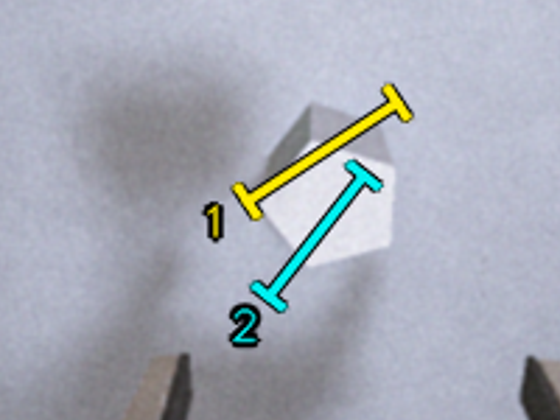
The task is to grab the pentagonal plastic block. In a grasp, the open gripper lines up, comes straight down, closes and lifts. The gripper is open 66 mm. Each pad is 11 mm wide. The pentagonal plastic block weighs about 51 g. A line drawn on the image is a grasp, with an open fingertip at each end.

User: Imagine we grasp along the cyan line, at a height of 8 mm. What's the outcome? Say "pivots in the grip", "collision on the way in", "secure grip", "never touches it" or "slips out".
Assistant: collision on the way in
